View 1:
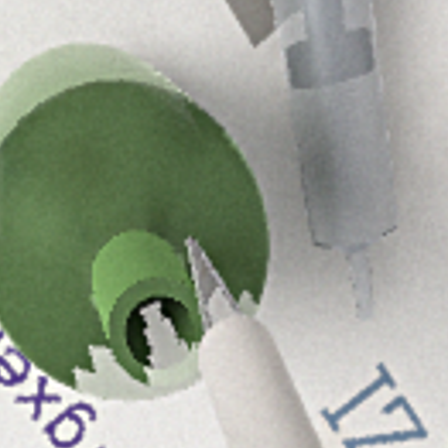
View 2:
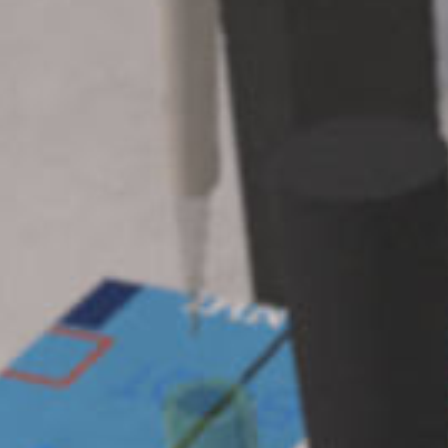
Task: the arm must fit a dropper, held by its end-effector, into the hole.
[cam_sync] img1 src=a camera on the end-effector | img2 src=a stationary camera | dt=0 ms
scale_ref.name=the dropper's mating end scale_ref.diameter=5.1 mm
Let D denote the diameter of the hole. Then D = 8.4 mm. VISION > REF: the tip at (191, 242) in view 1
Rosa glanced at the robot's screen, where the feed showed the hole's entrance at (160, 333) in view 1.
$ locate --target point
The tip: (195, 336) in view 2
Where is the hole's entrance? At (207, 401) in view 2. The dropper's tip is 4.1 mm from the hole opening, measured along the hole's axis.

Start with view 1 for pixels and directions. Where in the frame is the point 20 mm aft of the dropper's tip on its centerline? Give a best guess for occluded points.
(223, 323)

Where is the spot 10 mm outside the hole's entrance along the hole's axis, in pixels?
(170, 357)

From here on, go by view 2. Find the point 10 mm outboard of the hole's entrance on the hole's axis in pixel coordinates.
(198, 339)

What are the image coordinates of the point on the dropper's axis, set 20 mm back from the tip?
(192, 221)

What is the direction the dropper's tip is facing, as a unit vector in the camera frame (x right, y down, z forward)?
[-0.07, 0.72, 0.69]

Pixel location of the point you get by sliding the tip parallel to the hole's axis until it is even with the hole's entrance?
(198, 360)

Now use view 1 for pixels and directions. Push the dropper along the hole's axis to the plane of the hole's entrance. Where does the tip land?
(186, 234)

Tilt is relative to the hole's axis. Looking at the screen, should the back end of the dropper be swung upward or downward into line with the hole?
upward

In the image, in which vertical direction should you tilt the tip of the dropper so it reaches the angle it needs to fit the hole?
Down

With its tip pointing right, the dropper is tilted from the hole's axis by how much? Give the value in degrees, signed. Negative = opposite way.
-1

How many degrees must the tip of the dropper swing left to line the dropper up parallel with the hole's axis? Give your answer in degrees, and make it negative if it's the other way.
-1

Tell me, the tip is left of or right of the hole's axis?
Right

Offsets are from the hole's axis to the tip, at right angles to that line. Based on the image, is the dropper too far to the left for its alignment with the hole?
No

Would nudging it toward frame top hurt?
Yes
